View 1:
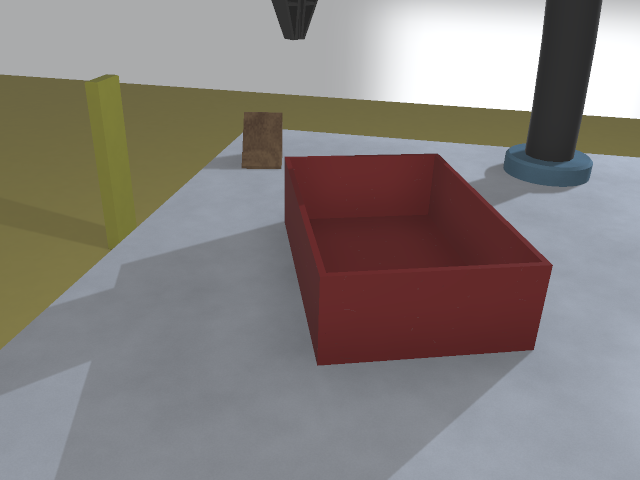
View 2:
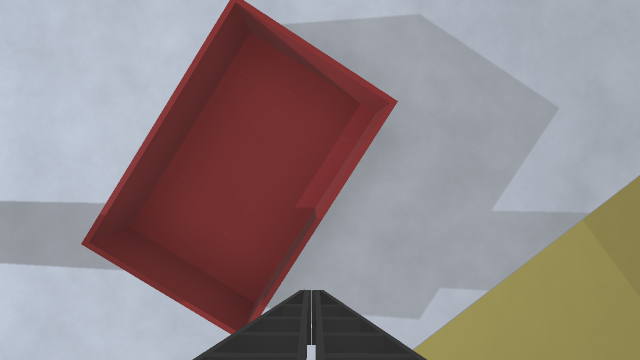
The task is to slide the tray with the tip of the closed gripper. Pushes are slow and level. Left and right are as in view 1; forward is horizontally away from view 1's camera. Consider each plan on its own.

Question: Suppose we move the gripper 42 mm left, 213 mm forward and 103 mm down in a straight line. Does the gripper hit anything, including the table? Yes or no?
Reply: No

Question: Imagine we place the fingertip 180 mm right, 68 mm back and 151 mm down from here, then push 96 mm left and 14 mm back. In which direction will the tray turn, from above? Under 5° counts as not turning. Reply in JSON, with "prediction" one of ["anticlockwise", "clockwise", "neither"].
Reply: {"prediction": "clockwise"}

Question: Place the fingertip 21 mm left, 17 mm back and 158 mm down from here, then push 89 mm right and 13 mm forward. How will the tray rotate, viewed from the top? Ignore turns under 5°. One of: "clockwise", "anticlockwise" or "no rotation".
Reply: no rotation

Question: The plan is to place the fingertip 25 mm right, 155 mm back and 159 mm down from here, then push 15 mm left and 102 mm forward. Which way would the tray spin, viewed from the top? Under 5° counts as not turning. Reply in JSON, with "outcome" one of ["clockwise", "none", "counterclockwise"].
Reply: {"outcome": "clockwise"}

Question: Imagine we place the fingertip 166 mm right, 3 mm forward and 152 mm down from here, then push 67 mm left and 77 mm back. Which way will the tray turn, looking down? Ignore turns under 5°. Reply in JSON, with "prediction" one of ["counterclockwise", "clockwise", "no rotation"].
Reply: {"prediction": "clockwise"}

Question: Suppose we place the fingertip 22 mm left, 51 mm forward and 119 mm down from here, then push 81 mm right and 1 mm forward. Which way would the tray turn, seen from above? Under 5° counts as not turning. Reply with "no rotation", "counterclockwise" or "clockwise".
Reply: clockwise
